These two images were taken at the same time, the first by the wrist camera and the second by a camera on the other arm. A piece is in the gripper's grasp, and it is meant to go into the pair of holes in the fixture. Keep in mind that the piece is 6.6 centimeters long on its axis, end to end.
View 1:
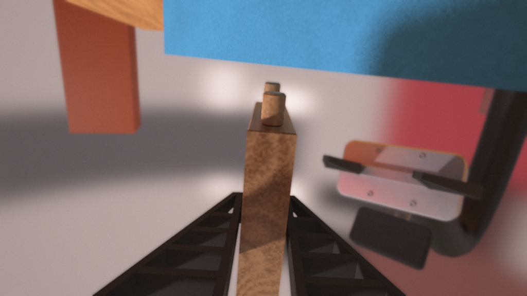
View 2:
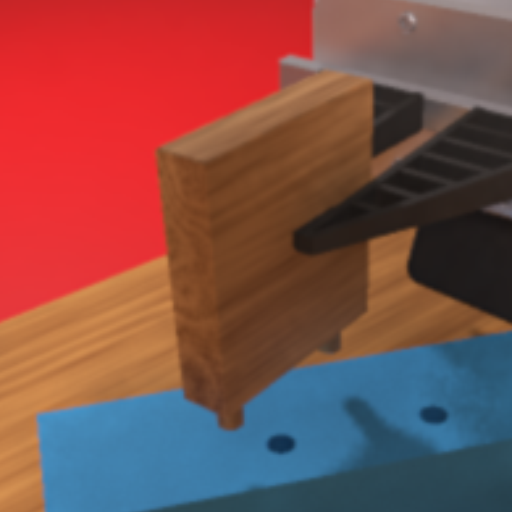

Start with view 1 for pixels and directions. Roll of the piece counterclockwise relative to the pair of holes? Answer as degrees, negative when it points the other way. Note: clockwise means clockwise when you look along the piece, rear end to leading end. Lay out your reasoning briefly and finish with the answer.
Across its leading end, its midline runs from (264, 85) to (282, 87)
Matched to the pair of holes, that would run from (266, 86) to (280, 86)
So it's rolled about 37° counterclockwise
Answer: 37
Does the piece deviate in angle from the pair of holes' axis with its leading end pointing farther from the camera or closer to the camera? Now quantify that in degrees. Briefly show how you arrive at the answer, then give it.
Leading end at (273, 86)
50 mm back along its center line: (261, 225)
If it were straight, that would be at (263, 224)
The difference has a component of 1.3 px closer to the camera
At about 1.48 px/mm, that's 1.3 / 1.48 = 0.9 mm
Its rear end leans asin(0.9 / 50) = 1° that way, so its leading end points farther from the camera
Answer: 1° farther
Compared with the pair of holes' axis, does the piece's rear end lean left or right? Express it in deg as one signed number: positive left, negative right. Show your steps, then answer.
Leading end at (273, 86)
50 mm back along its center line: (261, 225)
If it were straight, that would be at (263, 224)
The difference has a component of 2.2 px left
At about 2.72 px/mm, that's 2.2 / 2.72 = 0.8 mm
Its rear end leans asin(0.8 / 50) = 1° that way, so its leading end points right
Answer: 1
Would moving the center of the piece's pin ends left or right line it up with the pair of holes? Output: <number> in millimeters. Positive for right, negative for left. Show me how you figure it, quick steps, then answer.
Leading end at (273, 86), pair of holes at (338, 67)
Gap along the axis ≈ 7.1 mm
Pushed straight in, it lands at (275, 63)
Its miss has a component of 63.8 px left
Scale that way ≈ 3.3 px/mm
Offset = 63.8 / 3.3 = 19.3 mm
Answer: 19.3
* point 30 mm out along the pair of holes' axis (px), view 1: (326, 161)
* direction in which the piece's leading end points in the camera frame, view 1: [0.08, -0.96, -0.28]
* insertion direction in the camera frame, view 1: [0.06, -0.95, -0.29]
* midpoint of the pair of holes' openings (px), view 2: (358, 429)
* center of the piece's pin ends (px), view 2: (282, 384)
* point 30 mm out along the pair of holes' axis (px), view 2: (361, 321)
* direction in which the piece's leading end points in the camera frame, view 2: [0.04, 0.80, 0.60]
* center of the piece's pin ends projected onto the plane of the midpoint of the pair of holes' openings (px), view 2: (283, 408)
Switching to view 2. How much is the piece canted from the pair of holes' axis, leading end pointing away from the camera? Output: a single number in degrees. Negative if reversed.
-1
